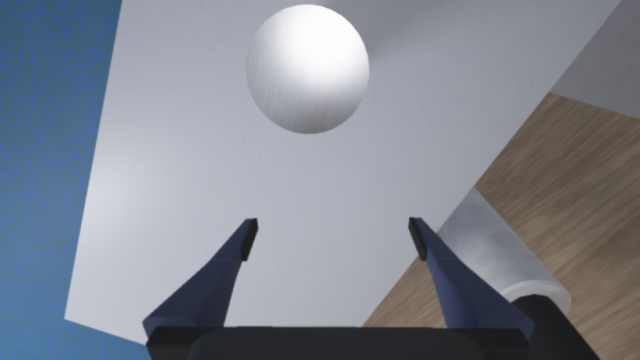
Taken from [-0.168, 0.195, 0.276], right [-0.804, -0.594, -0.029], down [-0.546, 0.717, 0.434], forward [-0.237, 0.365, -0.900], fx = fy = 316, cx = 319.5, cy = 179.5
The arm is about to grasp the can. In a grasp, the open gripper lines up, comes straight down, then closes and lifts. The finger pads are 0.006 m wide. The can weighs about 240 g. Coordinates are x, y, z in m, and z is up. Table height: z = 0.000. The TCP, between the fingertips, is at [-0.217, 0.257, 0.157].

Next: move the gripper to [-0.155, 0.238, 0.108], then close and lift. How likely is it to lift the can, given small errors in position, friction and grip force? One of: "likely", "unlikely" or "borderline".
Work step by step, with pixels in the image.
Open fingertips: [195, 87] and [323, 84]
Their height above the table: 0.108 m
Way in: a finger hits the can at [325, 87].
Answer: unlikely

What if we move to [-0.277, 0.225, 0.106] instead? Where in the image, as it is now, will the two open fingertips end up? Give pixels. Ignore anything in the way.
[388, 192] and [501, 191]

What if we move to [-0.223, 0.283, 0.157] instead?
[241, 266] and [380, 266]

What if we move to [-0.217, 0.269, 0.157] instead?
[244, 240] and [389, 239]

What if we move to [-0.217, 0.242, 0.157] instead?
[276, 199] and [433, 198]

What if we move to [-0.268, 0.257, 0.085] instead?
[342, 203] and [440, 202]

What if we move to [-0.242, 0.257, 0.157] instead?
[303, 250] and [448, 249]

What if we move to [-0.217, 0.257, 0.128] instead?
[269, 192] and [395, 191]

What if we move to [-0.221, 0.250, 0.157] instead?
[274, 218] and [426, 217]
